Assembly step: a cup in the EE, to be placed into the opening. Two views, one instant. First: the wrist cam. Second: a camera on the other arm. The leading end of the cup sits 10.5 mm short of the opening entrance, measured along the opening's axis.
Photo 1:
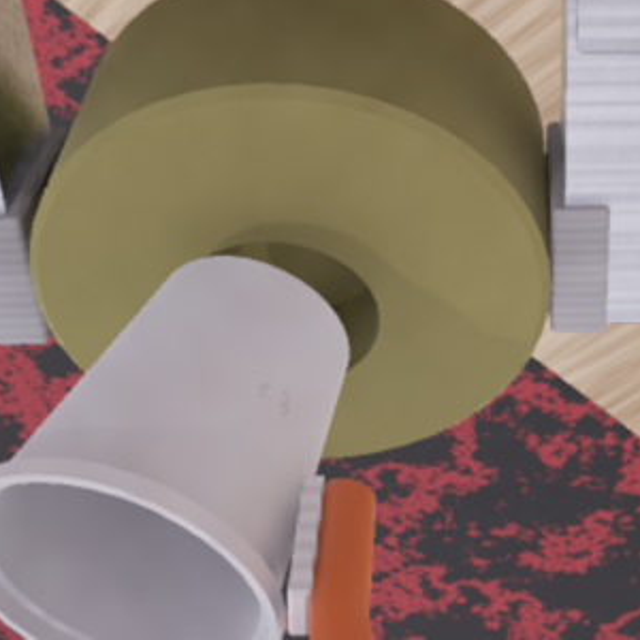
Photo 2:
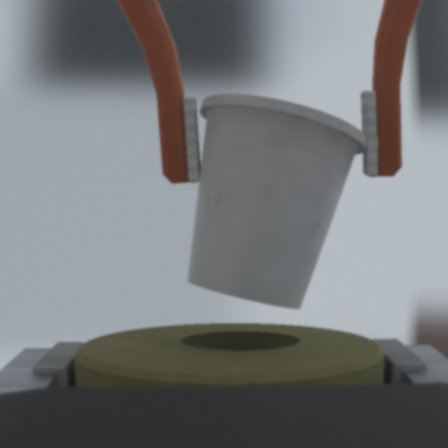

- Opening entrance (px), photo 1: (277, 317)
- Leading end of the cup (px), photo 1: (254, 330)
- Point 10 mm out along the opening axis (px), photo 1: (266, 377)
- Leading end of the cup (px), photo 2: (243, 294)
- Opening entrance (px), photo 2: (240, 339)
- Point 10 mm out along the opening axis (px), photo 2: (240, 293)
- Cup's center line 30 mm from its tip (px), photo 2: (278, 147)
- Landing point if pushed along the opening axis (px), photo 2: (244, 346)
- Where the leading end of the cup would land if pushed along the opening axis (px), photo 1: (266, 269)
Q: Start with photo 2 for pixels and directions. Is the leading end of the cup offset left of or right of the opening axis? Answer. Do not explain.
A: Right
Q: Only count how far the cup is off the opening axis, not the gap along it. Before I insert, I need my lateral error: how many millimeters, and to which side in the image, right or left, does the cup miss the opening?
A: 0.7 mm, right
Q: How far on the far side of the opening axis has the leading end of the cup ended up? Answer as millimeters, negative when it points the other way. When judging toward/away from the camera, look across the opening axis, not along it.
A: -8.4
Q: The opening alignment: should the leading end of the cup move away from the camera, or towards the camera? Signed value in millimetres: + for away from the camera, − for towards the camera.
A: 8.4
